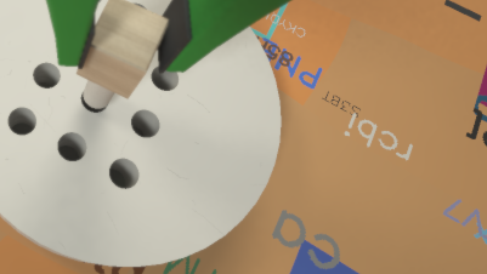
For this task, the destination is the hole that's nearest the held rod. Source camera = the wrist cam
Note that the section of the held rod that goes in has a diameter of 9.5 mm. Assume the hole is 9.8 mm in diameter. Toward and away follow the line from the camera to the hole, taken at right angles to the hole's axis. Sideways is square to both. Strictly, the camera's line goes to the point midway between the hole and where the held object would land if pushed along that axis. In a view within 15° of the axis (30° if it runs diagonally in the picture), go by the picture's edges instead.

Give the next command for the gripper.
It's lined up and straight, so push it straight in.
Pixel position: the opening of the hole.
[95, 99]
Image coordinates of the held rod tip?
[97, 95]
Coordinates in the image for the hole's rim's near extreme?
[89, 110]
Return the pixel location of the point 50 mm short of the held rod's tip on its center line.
[128, 31]
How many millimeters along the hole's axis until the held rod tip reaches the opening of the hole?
4.1 mm
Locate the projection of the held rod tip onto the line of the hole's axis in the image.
[96, 95]
